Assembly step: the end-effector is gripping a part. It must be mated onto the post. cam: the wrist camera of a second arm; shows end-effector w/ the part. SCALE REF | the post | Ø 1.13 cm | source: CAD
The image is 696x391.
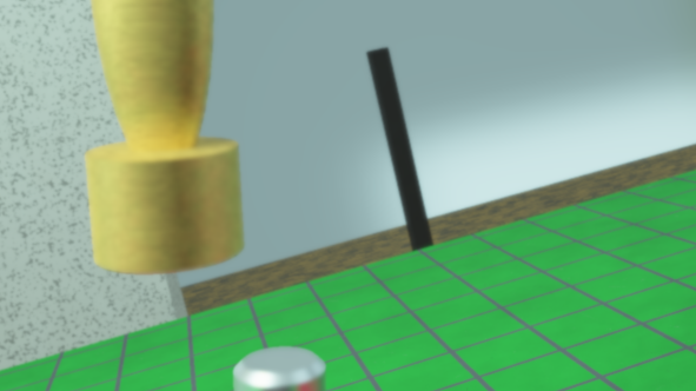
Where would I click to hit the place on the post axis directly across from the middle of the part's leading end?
[277, 269]

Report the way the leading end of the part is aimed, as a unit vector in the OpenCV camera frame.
[0.03, 0.99, 0.16]

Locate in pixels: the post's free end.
[279, 360]

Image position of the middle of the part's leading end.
[170, 253]

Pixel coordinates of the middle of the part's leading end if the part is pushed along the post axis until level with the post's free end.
[174, 339]

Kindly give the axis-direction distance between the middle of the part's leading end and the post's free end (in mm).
11.6 mm

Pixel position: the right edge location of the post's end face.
[316, 357]

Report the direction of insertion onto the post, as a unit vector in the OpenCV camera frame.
[0.00, 0.99, 0.14]

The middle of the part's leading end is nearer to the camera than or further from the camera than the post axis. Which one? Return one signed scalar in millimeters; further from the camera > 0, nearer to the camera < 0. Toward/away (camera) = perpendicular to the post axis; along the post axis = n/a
10.5

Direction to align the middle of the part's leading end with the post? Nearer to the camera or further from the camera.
nearer
